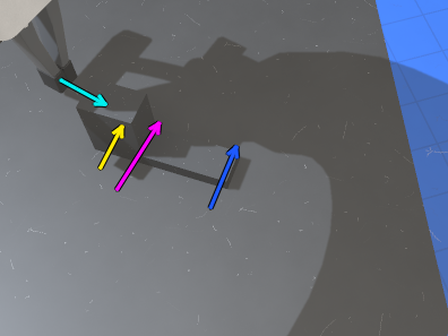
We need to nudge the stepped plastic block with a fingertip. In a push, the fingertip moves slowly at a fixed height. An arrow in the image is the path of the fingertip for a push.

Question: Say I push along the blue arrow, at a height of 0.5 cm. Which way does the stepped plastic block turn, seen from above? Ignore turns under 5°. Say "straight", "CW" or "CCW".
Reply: CCW
